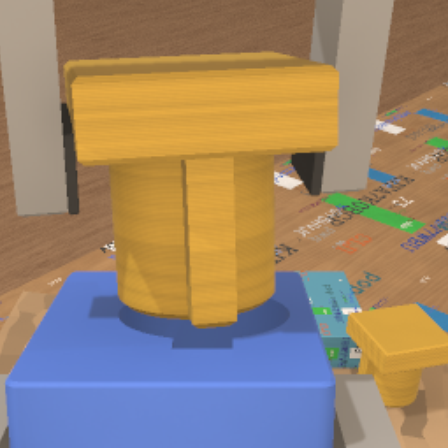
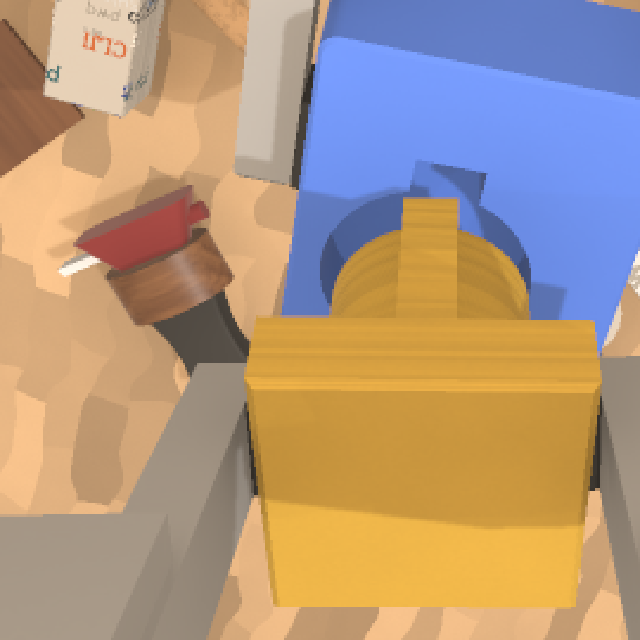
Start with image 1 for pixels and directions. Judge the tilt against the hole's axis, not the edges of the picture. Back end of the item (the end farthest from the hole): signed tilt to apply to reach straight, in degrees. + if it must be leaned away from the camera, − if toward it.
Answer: 2°
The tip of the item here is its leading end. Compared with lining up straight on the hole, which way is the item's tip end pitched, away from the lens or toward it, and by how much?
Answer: Away from the lens, 2°
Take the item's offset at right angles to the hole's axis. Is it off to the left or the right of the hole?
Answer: left
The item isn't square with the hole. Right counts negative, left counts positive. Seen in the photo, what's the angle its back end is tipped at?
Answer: 2°
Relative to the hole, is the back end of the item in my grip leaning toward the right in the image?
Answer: No
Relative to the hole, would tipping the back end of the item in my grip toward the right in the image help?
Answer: Yes
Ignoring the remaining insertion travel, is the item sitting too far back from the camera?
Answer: Yes.
